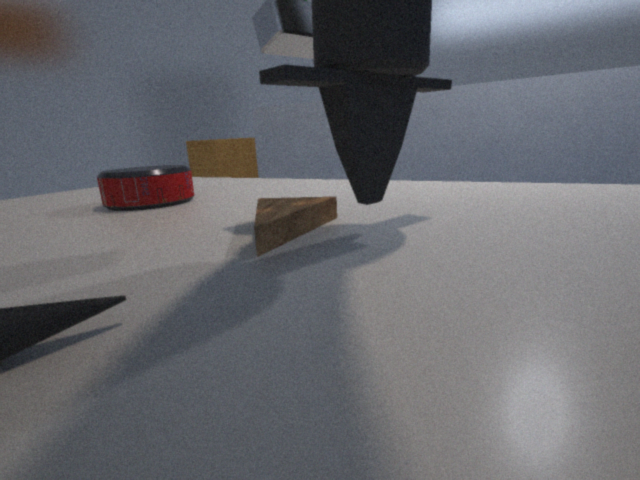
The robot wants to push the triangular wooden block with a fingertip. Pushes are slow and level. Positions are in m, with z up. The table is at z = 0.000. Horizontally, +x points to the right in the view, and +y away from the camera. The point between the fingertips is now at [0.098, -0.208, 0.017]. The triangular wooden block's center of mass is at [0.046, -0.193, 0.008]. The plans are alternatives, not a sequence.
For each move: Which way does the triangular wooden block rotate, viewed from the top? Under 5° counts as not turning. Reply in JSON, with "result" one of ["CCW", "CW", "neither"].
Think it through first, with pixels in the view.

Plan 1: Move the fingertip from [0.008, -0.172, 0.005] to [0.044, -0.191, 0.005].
Center of mass: [286, 216]
Path: [235, 217] to [284, 220]
The line of the push goes through the center of mass.
The fingertip meets that side 36° from head-on, so it slides along it, and the force ends up left of the center of mass.
That turns it clockwise.
Answer: {"result": "CW"}

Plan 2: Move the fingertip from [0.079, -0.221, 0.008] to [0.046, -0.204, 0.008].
Center of mass: [286, 216]
Path: [339, 224] to [285, 220]
Looking along the push, its line passes 0.010 m left of the center of mass.
Pushing on the left turns it clockwise.
Answer: {"result": "CW"}
